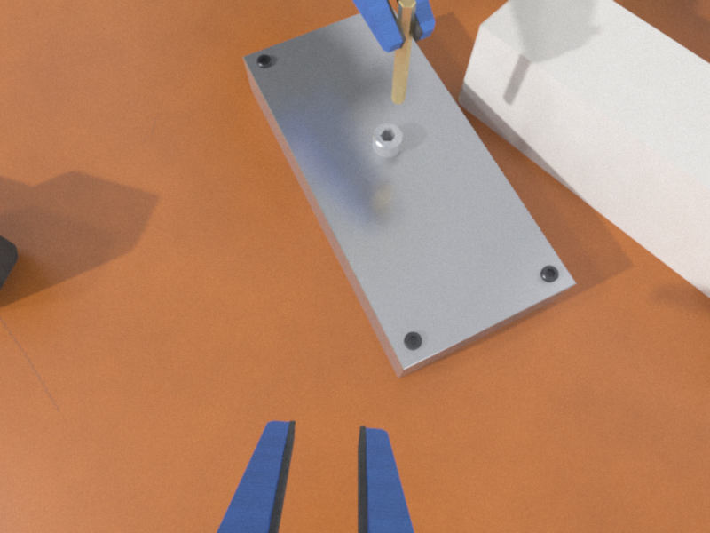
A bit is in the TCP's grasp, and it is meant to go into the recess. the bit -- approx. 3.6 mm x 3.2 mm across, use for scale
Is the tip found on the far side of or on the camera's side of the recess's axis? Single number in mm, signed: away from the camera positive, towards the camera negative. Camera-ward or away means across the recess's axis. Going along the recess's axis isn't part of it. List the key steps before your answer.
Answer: Tip at x=398, y=99, recess at x=387, y=134
Gap along the axis ≈ 17.2 mm
Pushed straight in, it lands at x=393, y=137
Its miss has a component of 2.2 px towards the camera
Scale that way ≈ 2.91 px/mm
Offset = 2.2 / 2.91 = 0.8 mm
Answer: -0.8
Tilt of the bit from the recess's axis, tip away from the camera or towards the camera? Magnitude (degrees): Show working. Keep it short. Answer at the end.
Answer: Tip at x=398, y=99
30 mm back along its center line: x=407, y=6
If it were straight, that would be at x=410, y=5
The difference has a component of 1.0 px towards the camera
At about 3.7 px/mm, that's 1.0 / 3.7 = 0.3 mm
Its top leans asin(0.3 / 30) = 1° that way, so its tip points away from the camera
Answer: Away, 1°
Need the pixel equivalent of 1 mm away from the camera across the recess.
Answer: 2.9
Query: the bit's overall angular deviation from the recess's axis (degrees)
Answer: 1°
